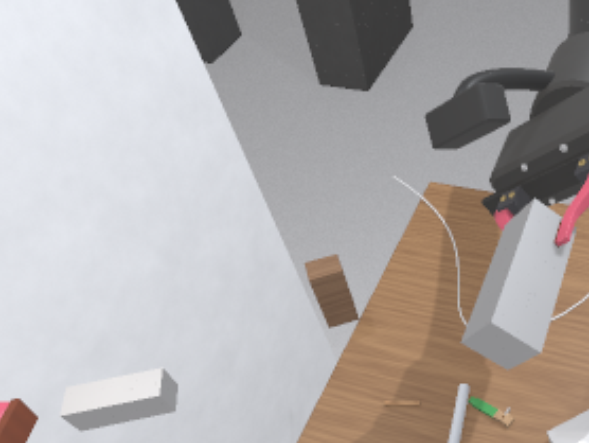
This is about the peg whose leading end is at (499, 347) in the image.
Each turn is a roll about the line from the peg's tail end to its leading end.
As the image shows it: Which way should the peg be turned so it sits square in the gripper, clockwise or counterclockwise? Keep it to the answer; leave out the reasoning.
Clockwise
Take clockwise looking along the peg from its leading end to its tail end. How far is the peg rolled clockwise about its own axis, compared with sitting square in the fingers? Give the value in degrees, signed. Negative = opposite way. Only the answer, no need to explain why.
-17
